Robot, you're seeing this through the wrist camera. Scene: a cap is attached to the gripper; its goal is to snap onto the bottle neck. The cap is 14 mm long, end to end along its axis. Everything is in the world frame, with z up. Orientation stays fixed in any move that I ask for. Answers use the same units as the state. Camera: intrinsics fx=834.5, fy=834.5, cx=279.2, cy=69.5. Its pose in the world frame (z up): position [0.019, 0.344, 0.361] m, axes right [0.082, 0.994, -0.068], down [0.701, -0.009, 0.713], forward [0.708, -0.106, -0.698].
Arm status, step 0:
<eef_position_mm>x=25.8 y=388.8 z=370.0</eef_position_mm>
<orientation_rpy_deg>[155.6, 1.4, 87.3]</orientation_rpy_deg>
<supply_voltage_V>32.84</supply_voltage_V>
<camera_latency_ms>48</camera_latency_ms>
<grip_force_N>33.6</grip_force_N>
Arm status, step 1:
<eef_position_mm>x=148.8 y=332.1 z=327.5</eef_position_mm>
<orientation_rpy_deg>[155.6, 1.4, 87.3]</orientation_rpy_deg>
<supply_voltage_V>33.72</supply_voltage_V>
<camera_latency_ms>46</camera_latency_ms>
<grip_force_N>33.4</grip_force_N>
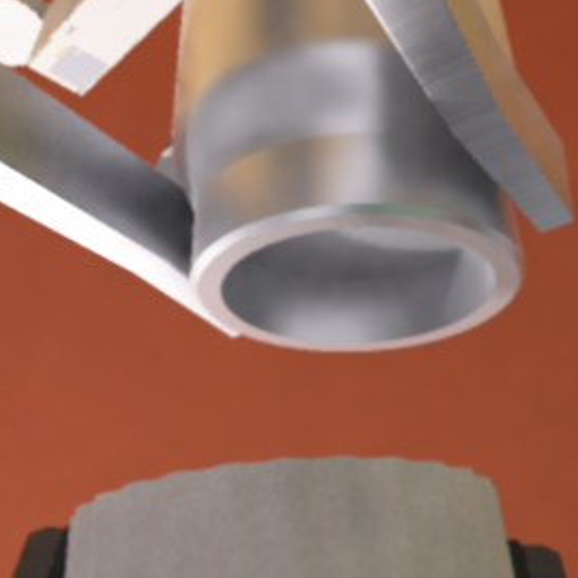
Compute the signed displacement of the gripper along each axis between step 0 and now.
x=123.0 y=-56.7 z=-42.5
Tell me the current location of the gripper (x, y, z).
x=148.8 y=332.1 z=327.5
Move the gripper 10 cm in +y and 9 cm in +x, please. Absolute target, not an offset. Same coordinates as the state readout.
x=238.8 y=432.1 z=327.5
